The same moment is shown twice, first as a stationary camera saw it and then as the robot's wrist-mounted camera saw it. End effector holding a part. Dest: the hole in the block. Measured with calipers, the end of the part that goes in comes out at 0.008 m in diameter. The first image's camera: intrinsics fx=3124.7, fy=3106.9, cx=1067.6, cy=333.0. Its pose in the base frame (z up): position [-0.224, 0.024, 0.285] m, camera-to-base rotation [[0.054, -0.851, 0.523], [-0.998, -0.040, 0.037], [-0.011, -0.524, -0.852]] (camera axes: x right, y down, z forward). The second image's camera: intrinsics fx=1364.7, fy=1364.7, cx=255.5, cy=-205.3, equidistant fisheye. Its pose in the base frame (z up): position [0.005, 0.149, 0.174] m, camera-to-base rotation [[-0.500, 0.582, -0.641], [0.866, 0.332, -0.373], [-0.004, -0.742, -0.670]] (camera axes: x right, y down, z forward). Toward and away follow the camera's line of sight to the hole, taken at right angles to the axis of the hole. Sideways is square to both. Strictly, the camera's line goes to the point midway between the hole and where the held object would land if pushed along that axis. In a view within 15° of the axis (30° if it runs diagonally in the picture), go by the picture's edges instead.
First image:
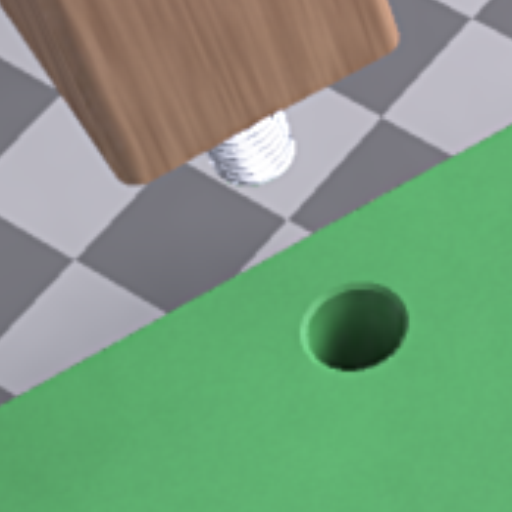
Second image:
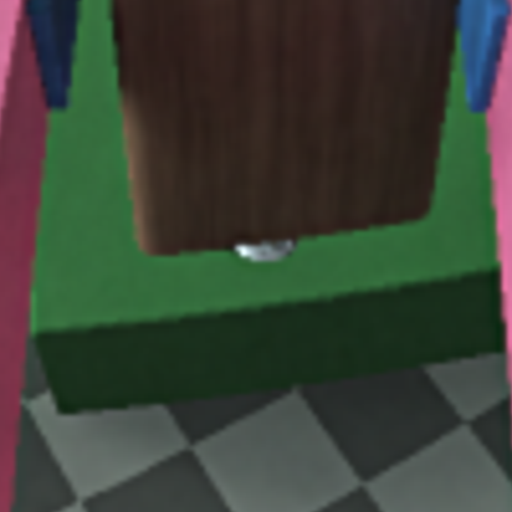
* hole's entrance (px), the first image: [354, 327]
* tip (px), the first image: [253, 154]
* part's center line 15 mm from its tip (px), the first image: [214, 60]
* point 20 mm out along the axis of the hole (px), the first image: [309, 213]
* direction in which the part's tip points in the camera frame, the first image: [0.01, 0.52, 0.86]
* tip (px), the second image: [265, 231]
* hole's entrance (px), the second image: [245, 218]
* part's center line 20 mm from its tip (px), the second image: [265, 129]
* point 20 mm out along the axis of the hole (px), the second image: [244, 129]
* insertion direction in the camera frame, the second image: [0.00, 0.74, 0.67]
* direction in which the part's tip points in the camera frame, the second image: [0.00, 0.75, 0.66]
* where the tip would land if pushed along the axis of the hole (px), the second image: [265, 299]
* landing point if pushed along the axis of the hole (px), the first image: [292, 250]
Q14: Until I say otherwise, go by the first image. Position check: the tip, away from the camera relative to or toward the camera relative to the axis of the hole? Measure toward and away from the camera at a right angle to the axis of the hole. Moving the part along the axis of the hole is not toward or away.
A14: away
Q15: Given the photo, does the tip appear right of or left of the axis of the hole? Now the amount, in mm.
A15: 2.8 mm left
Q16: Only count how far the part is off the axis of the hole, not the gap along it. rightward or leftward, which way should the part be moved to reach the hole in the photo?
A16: rightward
